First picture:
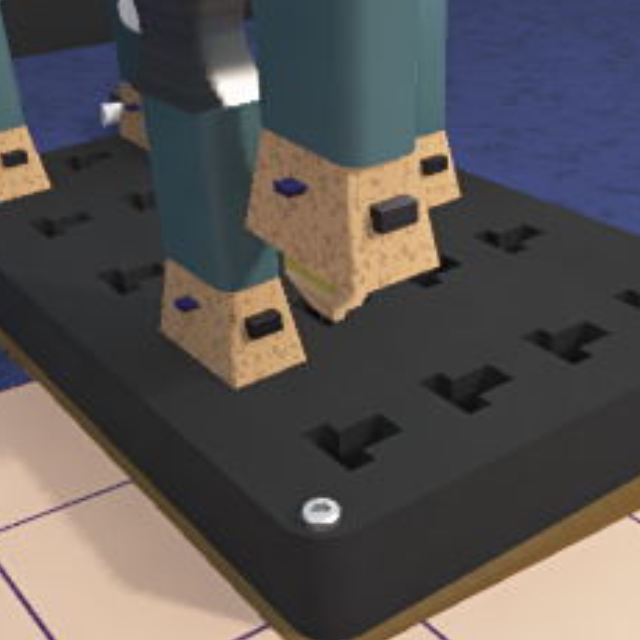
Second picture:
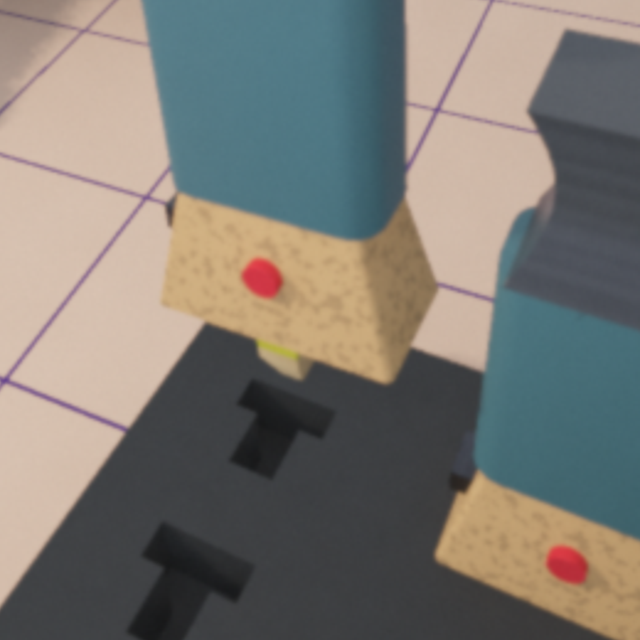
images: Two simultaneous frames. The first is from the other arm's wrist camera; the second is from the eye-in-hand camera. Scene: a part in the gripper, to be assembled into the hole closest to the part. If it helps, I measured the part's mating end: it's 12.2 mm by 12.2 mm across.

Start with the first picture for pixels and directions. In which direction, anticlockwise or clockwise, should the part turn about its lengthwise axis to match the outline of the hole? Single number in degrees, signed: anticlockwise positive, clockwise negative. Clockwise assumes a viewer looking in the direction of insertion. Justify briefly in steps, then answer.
Across its leading end, its midline runs from [323, 314] to [356, 301]
Matched to the hole, that would run from [323, 314] to [355, 301]
So it's rolled about 1° clockwise
Final answer: 1
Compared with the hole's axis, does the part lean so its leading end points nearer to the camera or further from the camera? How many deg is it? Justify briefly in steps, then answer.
If it were straight, the part would be seen about 63° from end-on
It's seen about 61° from end-on
Its tail end leans 63 - 61 = 2° nearer to the camera, so its leading end points further from the camera
Final answer: 2 degrees further
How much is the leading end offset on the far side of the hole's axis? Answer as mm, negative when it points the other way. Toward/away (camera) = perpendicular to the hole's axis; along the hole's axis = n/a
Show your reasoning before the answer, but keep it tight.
The first picture: leading end at [339, 307], hole at [358, 436]
The second picture: leading end at [304, 358], hole at [272, 431]
Let g be the gap along the axis, d the offset away from the first picture's camera, and s the offset to the right in the first picture
s ≈ -2.0 mm
In the first picture it looks 20.8 mm out along the axis: 0.82 g + 0.57 d = 20.8
In the second picture it looks 8.4 mm out along the axis: 0.59 g - 0.73 d - 0.34 s = 8.4
Solving: g = 20.9 mm, d = 6.4 mm
Final answer: 6.4
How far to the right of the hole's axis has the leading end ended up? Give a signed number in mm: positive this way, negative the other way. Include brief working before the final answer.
Leading end at [339, 307], hole at [358, 436]
Gap along the axis ≈ 20.9 mm
Pushed straight in, it lands at [345, 416]
Its miss has a component of 11.8 px to the left
Scale that way ≈ 5.89 px/mm
Offset = 11.8 / 5.89 = 2.0 mm
Final answer: -2.0
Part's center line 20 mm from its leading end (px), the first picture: [336, 190]
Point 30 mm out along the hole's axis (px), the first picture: [350, 272]
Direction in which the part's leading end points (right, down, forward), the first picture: [0.04, 0.81, 0.58]
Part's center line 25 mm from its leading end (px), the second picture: [289, 206]
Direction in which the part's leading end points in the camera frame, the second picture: [0.08, 0.84, 0.53]
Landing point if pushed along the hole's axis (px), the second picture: [307, 459]
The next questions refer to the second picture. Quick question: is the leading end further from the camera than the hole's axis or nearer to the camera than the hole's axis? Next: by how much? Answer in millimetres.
4.8 mm nearer
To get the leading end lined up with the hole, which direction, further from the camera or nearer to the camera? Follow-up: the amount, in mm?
4.8 mm further
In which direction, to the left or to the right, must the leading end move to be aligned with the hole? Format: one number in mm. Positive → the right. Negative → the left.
-4.7
